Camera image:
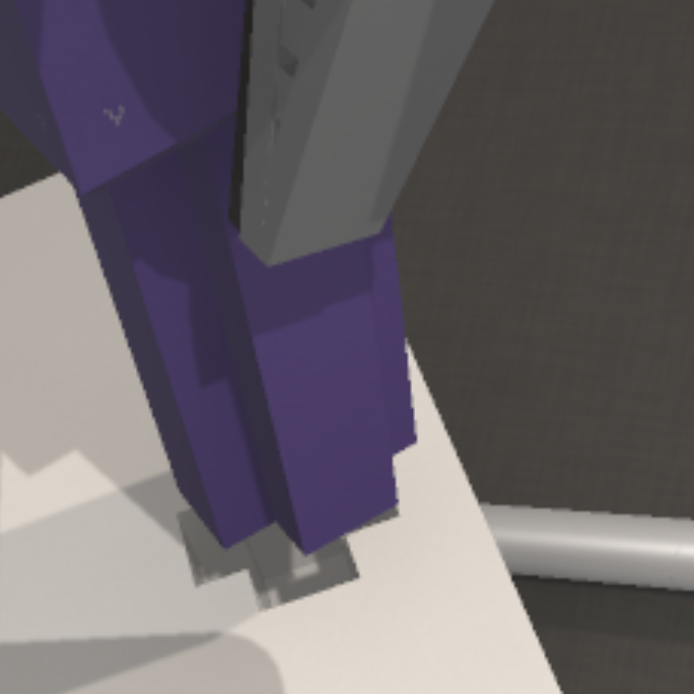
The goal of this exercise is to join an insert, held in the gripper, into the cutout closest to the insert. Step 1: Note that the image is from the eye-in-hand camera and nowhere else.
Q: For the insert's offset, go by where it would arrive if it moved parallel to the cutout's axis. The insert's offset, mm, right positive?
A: 3 mm
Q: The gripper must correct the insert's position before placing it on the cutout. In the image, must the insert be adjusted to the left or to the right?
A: To the left
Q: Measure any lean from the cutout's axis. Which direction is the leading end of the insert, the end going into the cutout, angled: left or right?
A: left
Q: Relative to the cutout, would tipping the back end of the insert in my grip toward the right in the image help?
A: No
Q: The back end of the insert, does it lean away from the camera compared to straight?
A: Yes
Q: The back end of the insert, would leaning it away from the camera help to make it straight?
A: No
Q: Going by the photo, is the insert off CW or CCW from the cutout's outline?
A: It's off 16.6° CCW.
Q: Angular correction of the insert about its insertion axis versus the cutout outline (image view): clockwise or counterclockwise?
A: clockwise
